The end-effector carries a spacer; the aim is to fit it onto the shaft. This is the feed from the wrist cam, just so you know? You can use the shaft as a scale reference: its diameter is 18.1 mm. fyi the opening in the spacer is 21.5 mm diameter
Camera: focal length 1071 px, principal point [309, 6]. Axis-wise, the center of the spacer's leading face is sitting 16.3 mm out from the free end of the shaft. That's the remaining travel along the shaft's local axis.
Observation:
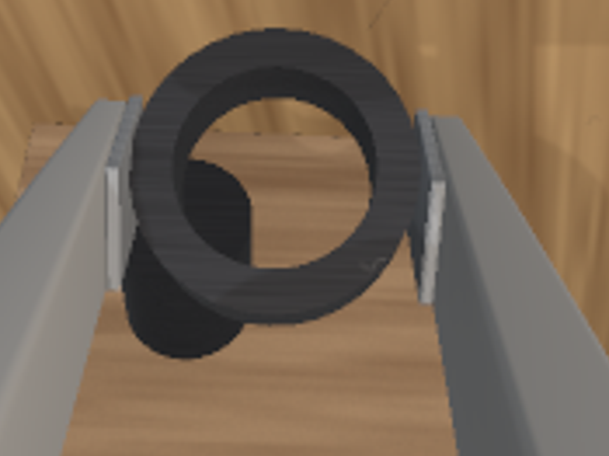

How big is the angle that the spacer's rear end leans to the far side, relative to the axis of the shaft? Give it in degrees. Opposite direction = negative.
-20
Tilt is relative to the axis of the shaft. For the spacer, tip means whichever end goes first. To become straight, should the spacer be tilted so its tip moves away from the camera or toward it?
It should be tilted so its tip moves toward the camera.
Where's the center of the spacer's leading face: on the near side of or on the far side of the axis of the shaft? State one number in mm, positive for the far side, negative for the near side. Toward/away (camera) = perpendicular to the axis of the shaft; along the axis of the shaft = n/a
-6.6
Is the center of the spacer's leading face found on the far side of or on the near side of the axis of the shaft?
near side
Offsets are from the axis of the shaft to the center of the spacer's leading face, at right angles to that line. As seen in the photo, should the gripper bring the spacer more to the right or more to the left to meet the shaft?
It should bring it more to the left.
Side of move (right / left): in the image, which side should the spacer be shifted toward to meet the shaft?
Left
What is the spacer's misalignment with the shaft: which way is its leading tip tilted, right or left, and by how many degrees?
Right, 3 degrees
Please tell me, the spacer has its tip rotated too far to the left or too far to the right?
Too far to the right.
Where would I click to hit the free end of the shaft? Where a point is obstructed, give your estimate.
[182, 217]
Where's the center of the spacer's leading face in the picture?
[276, 188]
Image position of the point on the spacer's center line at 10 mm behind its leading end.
[275, 167]
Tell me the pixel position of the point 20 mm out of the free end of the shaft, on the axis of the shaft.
[175, 125]
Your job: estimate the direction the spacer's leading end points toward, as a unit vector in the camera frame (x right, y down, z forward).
[-0.01, 0.38, 0.93]
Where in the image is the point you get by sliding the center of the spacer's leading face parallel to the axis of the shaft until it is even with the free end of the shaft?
[273, 259]
